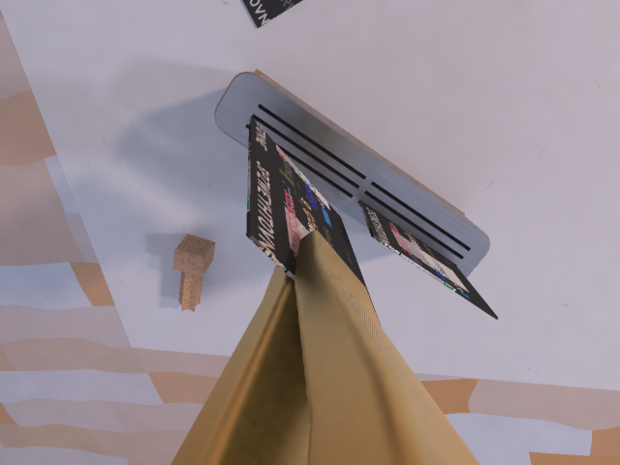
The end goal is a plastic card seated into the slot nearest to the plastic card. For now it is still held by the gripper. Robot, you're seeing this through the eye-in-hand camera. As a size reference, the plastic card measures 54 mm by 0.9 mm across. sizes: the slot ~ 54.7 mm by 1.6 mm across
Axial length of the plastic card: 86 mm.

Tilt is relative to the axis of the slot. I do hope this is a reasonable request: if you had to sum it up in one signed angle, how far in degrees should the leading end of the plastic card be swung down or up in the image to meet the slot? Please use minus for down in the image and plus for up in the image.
-12°
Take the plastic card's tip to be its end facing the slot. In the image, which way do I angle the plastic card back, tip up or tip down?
Tip down
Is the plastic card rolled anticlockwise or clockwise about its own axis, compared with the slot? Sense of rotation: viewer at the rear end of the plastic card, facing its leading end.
clockwise
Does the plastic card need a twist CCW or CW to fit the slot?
It needs a 17° twist CCW.
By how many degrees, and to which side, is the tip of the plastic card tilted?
7° to the left
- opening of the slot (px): (300, 161)
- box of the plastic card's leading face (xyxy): [251, 118, 338, 215]
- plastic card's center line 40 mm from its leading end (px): (309, 218)
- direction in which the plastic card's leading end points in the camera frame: [-0.11, -0.48, 0.87]
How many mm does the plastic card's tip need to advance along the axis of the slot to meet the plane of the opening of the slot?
Can't tell exactly when looking along the axis: about 7 to 28 mm. A side view would help.
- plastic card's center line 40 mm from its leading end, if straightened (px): (292, 191)
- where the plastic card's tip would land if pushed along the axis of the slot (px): (300, 161)
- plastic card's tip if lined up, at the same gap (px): (297, 170)
